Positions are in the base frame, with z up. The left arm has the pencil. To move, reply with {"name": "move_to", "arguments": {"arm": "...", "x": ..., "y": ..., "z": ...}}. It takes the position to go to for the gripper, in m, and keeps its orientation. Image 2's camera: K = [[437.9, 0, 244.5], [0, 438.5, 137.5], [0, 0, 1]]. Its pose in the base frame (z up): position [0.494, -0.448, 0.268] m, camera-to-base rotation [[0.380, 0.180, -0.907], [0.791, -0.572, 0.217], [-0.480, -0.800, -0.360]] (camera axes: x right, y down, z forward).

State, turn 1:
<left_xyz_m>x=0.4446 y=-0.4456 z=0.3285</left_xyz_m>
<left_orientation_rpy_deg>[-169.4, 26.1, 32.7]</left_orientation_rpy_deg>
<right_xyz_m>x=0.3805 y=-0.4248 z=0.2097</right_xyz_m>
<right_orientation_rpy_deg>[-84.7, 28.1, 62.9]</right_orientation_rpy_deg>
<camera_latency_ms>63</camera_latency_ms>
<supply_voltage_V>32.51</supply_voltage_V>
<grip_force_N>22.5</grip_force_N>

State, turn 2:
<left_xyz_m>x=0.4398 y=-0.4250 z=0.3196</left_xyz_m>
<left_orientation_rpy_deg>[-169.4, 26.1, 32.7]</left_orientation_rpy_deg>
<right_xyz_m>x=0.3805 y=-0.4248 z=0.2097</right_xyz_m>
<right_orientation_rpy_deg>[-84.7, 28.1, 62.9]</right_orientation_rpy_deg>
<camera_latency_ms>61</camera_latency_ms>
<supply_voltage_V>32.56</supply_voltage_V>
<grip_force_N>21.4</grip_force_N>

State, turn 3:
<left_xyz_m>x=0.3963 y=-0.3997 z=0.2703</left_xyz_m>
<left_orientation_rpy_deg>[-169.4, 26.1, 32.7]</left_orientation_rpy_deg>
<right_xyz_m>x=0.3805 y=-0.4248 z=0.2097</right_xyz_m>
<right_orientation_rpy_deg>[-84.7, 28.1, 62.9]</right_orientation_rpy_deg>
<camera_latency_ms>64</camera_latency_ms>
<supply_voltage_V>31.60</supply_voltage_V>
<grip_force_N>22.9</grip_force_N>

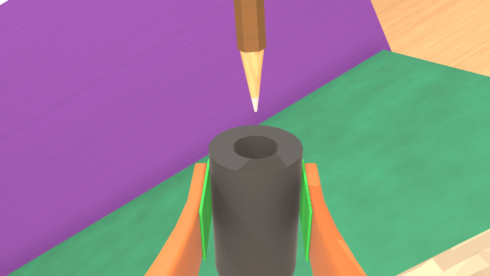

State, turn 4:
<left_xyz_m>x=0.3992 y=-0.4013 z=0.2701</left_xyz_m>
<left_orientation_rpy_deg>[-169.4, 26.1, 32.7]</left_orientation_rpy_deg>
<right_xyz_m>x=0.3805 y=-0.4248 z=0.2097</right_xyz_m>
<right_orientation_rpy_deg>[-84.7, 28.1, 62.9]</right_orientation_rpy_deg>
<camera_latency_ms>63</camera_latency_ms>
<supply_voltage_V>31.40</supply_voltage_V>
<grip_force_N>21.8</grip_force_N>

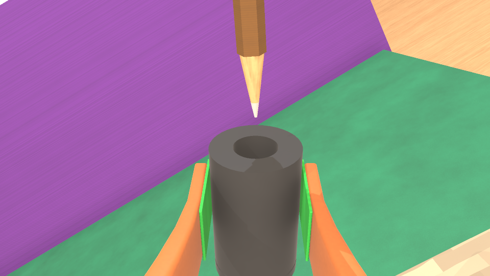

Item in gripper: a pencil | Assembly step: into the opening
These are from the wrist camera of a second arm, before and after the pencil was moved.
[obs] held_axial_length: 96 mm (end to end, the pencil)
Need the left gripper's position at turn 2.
x=0.4398 y=-0.4250 z=0.3196
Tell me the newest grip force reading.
21.8 N
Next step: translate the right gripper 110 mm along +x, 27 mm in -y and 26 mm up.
{"name": "move_to", "arguments": {"arm": "right", "x": 0.4905, "y": -0.4518, "z": 0.2357}}
